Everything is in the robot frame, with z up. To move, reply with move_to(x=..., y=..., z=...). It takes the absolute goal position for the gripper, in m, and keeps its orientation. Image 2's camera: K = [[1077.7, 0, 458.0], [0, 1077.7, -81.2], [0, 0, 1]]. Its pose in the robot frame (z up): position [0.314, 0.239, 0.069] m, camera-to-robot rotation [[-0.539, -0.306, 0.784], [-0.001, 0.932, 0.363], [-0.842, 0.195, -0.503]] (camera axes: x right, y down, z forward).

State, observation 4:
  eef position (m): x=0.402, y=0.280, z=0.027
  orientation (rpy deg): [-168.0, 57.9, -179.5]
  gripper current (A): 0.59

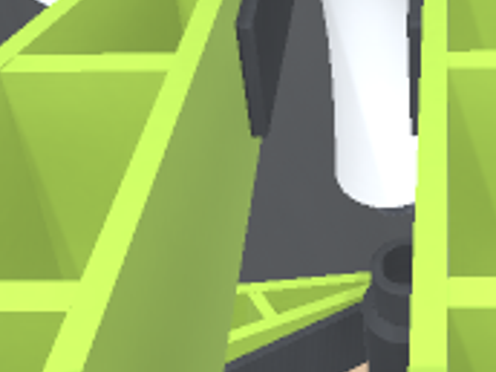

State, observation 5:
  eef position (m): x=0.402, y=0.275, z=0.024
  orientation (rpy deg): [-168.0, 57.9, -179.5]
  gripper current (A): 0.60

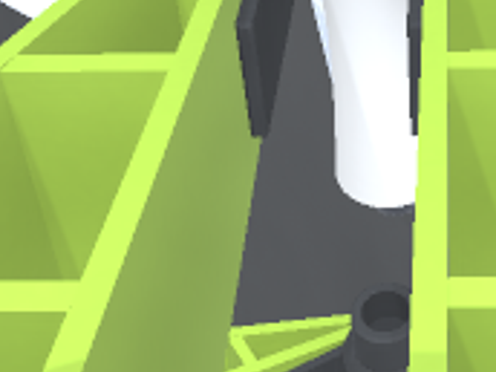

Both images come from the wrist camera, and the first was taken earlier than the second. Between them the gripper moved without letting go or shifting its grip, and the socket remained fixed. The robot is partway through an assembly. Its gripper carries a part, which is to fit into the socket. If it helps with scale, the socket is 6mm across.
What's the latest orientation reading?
[-168.0, 57.9, -179.5]
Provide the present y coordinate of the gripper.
0.275 m
